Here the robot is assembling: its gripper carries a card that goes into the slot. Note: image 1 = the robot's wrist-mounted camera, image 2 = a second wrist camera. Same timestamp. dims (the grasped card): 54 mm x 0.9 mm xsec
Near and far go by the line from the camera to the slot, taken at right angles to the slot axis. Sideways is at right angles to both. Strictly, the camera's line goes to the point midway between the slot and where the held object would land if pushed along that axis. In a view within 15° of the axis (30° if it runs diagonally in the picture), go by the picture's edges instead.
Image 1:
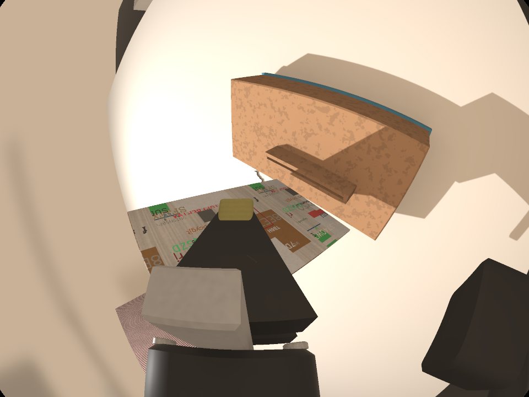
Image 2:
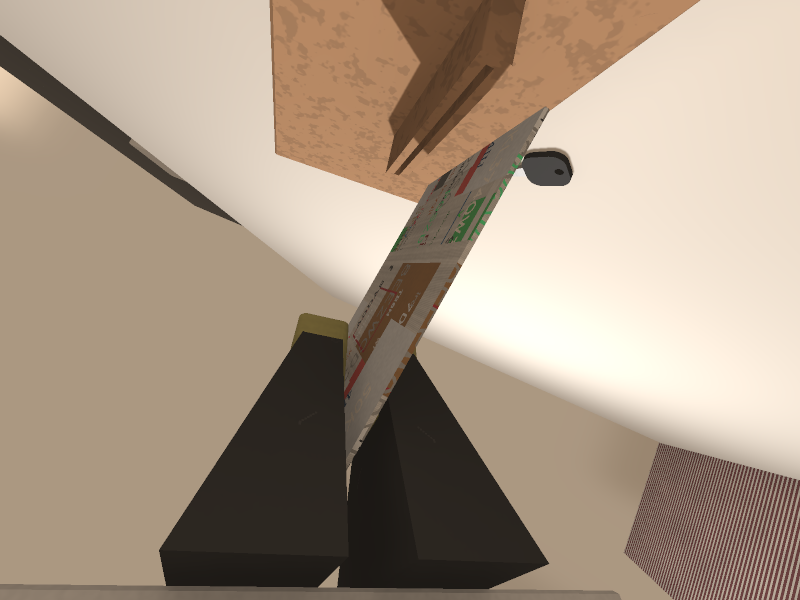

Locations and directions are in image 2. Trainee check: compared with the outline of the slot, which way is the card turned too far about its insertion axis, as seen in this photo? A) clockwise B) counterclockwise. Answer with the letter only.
B

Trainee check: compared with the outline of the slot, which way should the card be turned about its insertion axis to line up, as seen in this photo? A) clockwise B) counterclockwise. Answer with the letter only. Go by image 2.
A

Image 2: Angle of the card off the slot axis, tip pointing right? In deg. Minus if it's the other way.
17

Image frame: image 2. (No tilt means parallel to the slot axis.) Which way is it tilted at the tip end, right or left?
right

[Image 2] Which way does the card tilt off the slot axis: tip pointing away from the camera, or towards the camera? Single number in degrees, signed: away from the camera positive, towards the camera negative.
-2

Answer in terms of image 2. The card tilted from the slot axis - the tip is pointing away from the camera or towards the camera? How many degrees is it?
towards, 2°

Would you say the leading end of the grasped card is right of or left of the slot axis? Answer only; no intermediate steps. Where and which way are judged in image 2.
right

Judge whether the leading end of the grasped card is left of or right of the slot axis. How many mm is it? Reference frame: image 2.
right, 10.3 mm

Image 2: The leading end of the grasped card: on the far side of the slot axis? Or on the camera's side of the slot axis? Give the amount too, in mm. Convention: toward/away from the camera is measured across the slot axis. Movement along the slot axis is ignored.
camera's side, 10.0 mm

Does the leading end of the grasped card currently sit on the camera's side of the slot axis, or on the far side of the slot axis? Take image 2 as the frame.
camera's side
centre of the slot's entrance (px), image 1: (302, 175)
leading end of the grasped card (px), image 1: (310, 202)
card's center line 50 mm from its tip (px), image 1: (235, 230)
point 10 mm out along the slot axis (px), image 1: (292, 183)
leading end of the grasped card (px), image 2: (469, 158)
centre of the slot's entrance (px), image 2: (429, 136)
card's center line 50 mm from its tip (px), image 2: (356, 357)
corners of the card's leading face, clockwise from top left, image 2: (430, 183), (540, 108), (544, 112), (432, 185)
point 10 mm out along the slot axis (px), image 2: (421, 173)
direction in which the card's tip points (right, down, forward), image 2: [0.49, -0.87, 0.04]
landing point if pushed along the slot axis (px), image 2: (477, 120)
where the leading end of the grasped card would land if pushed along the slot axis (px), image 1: (318, 194)
